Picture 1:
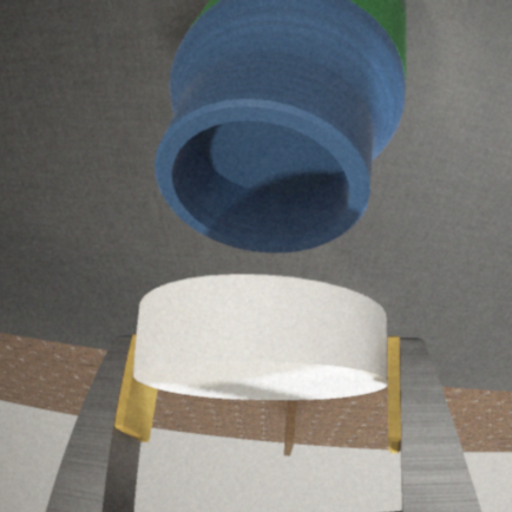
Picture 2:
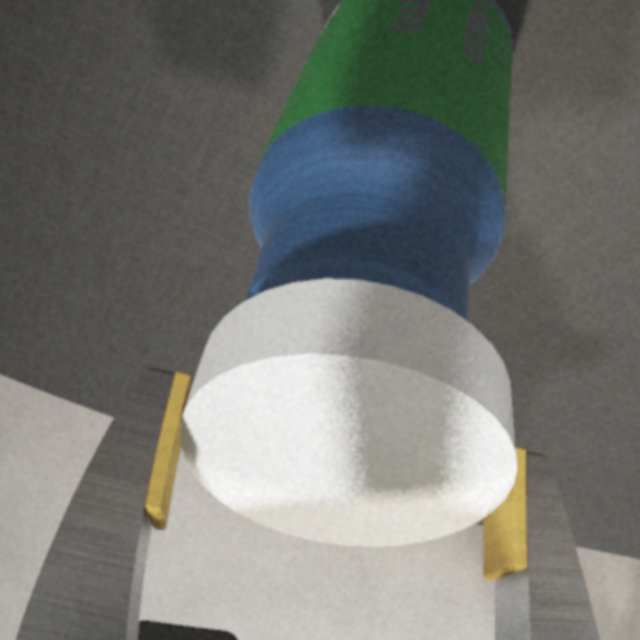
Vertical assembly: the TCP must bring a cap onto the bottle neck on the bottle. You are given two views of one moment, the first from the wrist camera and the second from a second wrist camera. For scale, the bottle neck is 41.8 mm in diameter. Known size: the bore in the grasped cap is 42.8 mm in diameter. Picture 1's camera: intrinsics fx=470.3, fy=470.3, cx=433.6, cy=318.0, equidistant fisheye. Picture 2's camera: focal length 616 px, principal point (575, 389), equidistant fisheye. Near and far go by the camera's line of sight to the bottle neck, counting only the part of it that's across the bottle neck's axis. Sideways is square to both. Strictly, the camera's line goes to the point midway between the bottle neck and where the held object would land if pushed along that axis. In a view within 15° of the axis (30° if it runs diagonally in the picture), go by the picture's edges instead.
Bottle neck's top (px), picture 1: (258, 191)
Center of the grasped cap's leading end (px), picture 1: (262, 319)
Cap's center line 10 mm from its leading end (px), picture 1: (261, 371)
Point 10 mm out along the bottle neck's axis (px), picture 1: (248, 234)
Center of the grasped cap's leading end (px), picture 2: (354, 399)
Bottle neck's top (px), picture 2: (353, 336)
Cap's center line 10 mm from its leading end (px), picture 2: (347, 456)
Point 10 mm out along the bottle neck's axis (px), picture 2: (345, 385)
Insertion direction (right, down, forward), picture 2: [-0.05, -0.88, 0.48]
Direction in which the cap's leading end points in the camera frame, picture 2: [-0.12, -0.77, 0.63]
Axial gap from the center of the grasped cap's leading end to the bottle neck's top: 19.5 mm
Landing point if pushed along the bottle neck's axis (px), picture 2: (370, 294)
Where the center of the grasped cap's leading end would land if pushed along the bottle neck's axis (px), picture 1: (275, 235)
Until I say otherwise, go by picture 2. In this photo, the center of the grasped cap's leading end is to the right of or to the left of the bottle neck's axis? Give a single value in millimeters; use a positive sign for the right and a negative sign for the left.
1.7
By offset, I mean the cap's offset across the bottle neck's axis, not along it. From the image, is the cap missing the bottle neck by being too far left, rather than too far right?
No
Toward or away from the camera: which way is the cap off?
Toward the camera
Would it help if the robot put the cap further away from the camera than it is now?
Yes
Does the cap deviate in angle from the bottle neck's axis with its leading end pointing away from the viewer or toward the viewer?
Away
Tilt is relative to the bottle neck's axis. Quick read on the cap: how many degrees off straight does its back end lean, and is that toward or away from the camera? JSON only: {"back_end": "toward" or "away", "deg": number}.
{"back_end": "toward", "deg": 11.3}
